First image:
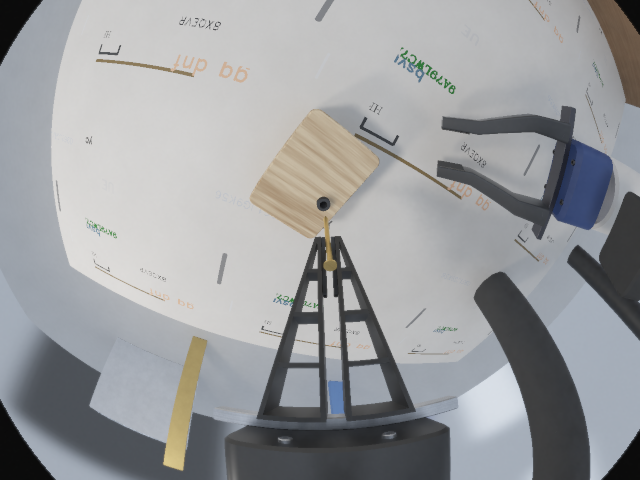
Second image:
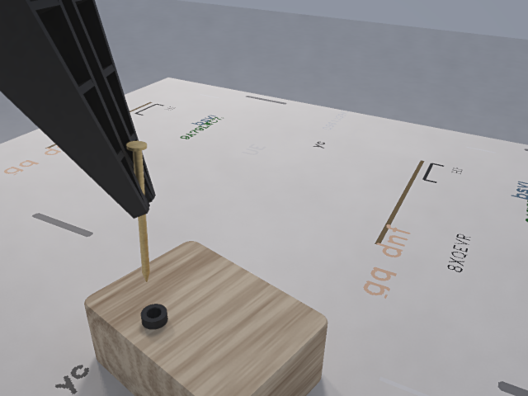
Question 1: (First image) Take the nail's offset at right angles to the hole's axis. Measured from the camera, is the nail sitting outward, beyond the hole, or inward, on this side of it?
Outward
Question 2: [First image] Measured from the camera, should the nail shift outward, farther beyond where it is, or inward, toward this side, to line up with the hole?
Inward
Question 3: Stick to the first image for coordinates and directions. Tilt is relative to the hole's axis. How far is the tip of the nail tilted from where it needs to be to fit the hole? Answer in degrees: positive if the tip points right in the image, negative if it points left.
+2°
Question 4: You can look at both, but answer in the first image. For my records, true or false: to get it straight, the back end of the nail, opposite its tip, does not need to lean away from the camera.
False
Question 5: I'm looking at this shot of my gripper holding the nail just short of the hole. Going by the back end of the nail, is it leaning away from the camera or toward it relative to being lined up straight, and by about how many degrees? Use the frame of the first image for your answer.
Toward the camera, 2°
